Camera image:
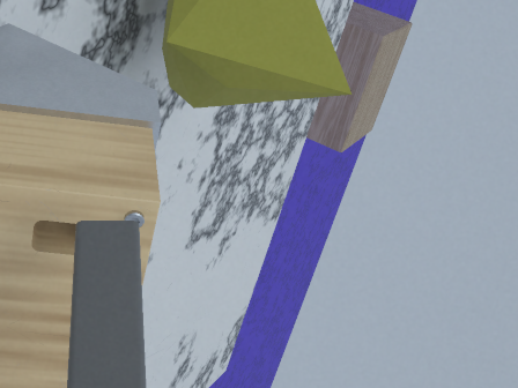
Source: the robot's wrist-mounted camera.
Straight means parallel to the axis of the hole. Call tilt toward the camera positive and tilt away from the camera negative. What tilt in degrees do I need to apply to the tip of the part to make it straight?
-2°
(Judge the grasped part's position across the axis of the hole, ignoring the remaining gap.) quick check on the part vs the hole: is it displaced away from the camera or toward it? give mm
toward the camera, 18 mm
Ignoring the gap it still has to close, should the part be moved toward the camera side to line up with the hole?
No
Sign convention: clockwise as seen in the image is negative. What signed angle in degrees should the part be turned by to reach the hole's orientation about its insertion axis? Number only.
-8
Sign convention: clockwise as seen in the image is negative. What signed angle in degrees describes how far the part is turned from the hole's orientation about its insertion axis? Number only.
8
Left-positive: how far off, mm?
-10 mm
